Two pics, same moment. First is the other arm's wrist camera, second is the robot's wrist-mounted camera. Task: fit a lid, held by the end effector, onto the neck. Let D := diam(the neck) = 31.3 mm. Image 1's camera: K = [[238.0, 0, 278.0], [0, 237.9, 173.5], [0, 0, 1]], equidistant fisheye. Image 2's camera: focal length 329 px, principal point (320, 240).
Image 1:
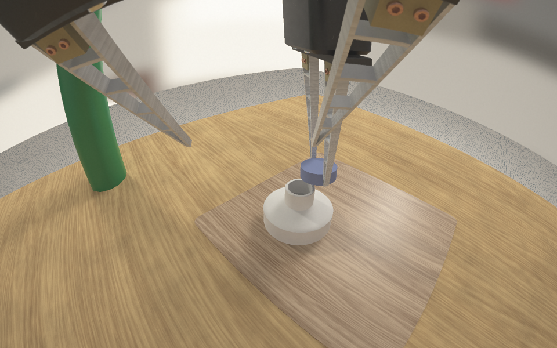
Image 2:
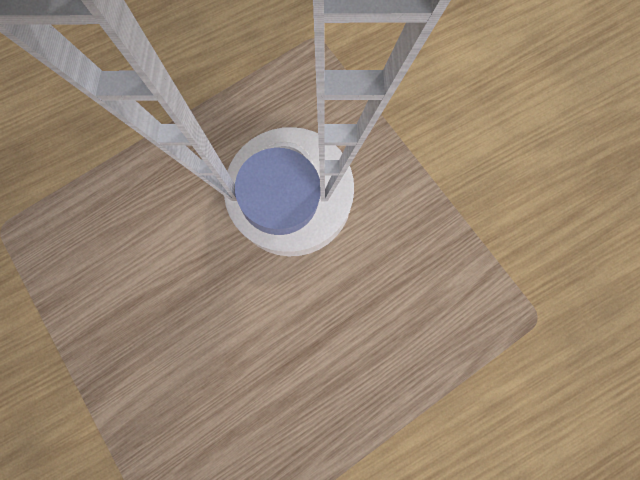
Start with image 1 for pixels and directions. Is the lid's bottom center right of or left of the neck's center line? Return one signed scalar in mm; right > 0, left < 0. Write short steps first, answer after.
Bottom at (318, 176), neck at (300, 187)
Gap along the axis ≈ 11.4 mm
Pushed straight on, it lands at (317, 185)
Its miss has a component of 16.6 px right
Scale that way ≈ 0.96 px/mm
Offset = 16.6 / 0.96 = 17.3 mm
So: 17.3
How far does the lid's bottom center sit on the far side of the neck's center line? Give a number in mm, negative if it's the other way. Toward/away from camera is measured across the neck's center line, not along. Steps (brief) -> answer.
Image 1: bottom at (318, 176), neck at (300, 187)
Image 2: bottom at (279, 196), neck at (283, 169)
Let g be the gap along the axis, d the offset away from image 1's camera, and s the offset to the right in image 1
s ≈ 17.3 mm
In image 1 it looks 12.2 mm out along the axis: 0.8 g + 0.6 d - 0.03 s = 12.2
In image 2 it looks -11.4 mm out along the axis: 0.4 g - 0.55 d - 0.73 s = -11.4
Solving: g = 11.4 mm, d = 6.0 mm
So: 6.0
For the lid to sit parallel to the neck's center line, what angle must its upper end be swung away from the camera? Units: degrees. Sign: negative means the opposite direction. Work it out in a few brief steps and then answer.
Bottom at (318, 176)
10 mm back along its center line: (318, 167)
If it were straight, that would be at (319, 168)
The difference has a component of 0.5 px away from the camera
At about 0.53 px/mm, that's 0.5 / 0.53 = 0.9 mm
Its upper end leans asin(0.9 / 10) = 5° that way, so its bottom points towards the camera
So: -5
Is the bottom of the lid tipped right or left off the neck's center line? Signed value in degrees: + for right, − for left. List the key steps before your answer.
Bottom at (318, 176)
10 mm back along its center line: (318, 167)
If it were straight, that would be at (319, 168)
The difference has a component of 0.5 px left
At about 1.0 px/mm, that's 0.5 / 1.0 = 0.5 mm
Its upper end leans asin(0.5 / 10) = 3° that way, so its bottom points right
So: 3
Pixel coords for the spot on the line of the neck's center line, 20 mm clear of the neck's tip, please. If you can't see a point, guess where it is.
(301, 170)
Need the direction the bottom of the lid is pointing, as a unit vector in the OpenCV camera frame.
[0.02, 0.88, 0.47]
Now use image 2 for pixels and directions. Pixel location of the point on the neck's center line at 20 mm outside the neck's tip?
(278, 151)
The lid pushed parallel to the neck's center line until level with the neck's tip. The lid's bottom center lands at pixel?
(282, 203)
